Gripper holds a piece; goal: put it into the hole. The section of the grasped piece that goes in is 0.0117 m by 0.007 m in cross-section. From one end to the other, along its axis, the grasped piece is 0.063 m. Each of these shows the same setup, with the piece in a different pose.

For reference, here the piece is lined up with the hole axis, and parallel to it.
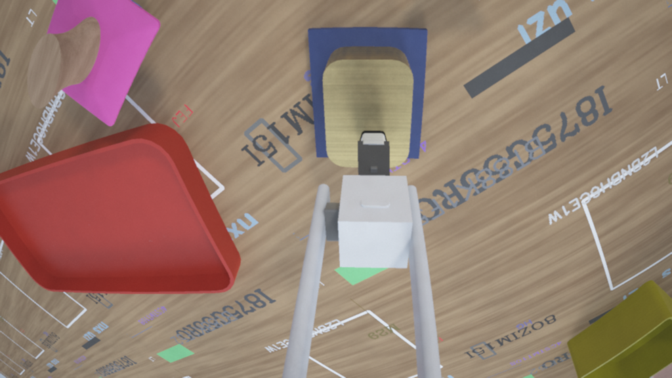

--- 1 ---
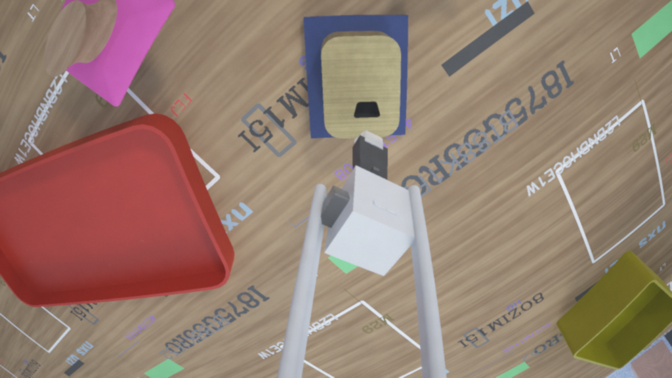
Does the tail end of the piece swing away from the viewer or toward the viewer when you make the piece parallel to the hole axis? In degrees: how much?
Toward, 3 deg
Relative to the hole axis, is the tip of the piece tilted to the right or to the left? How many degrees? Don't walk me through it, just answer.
Right, 8 deg
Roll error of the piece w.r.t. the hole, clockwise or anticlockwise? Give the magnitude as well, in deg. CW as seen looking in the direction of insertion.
Clockwise, 28 deg
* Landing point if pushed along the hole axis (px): [364, 122]

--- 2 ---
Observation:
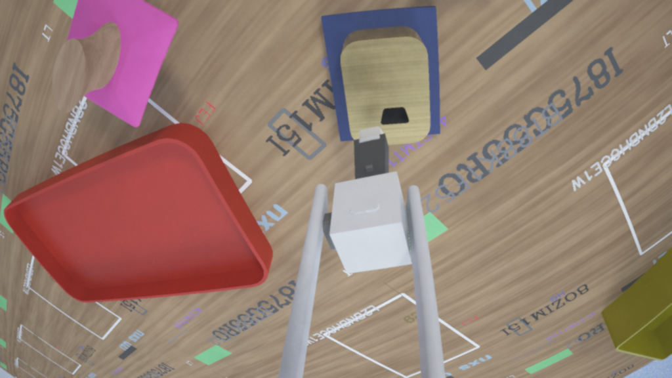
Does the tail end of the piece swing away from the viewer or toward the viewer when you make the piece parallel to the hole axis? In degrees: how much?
Toward, 3 deg
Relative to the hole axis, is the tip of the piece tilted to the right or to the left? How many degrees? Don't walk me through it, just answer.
0 deg
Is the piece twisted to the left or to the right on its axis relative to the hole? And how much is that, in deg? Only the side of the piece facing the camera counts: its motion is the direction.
Left, 9 deg
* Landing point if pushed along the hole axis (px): [370, 124]

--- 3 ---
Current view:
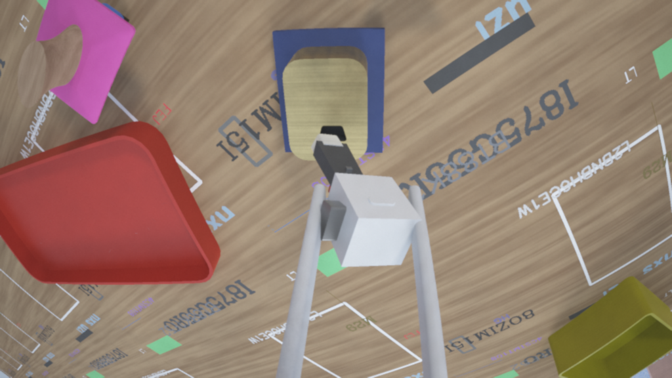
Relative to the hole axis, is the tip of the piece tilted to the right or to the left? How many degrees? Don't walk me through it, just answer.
Left, 20 deg
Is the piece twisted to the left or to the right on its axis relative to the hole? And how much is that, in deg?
Right, 17 deg
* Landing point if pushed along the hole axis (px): [328, 128]

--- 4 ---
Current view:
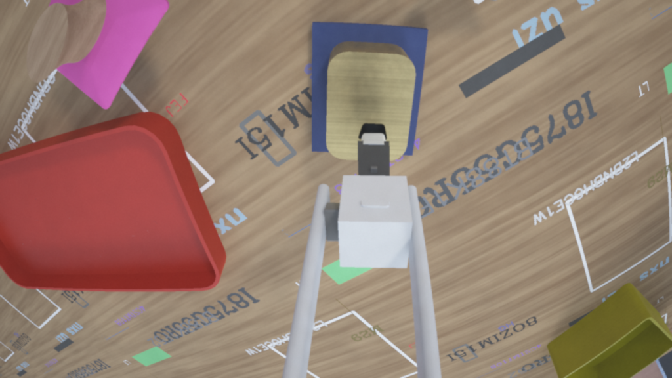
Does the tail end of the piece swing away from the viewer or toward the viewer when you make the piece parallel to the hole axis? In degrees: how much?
Toward, 1 deg
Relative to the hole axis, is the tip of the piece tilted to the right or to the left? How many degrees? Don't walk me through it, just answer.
Right, 3 deg
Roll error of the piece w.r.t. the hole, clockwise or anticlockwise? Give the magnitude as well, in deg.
Anticlockwise, 4 deg
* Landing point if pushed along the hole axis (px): [372, 135]

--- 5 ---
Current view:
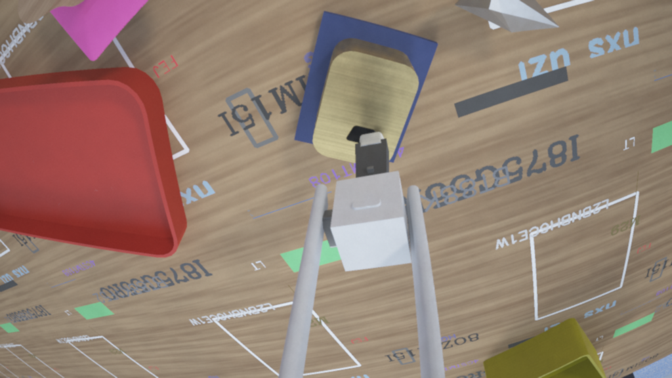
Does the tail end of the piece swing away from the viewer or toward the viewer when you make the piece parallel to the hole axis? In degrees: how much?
Away, 1 deg
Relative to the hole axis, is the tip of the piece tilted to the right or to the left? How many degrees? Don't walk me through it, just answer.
Right, 2 deg
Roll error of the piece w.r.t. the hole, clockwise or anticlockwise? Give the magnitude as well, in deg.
Anticlockwise, 28 deg
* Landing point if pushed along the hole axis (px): [371, 137]

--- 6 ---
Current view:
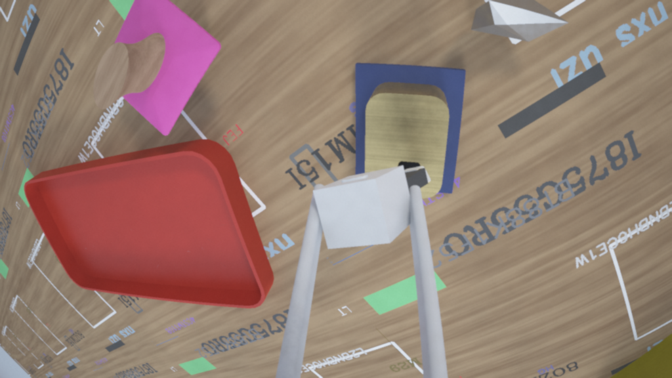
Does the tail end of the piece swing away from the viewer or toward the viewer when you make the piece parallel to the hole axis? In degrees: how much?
Away, 14 deg
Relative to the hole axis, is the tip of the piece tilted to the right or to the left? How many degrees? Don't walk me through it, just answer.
Right, 16 deg
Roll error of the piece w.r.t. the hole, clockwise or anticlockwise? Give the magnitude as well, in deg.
Anticlockwise, 20 deg
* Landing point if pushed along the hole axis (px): [417, 166]

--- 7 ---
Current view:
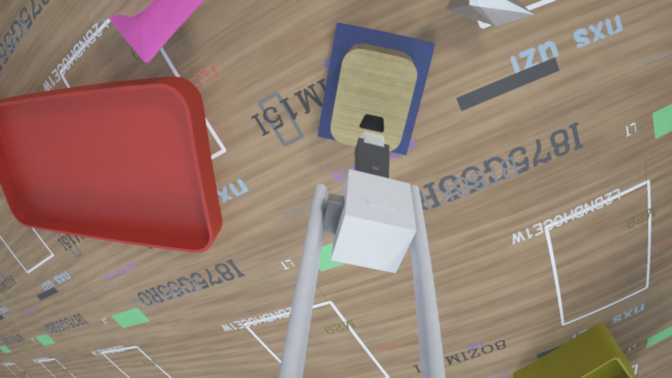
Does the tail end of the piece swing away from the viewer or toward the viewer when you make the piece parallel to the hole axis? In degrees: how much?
Toward, 6 deg
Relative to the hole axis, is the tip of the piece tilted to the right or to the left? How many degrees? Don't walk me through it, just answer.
Left, 3 deg
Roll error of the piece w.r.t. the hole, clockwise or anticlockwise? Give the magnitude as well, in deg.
Clockwise, 4 deg
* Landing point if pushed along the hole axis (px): [373, 119]
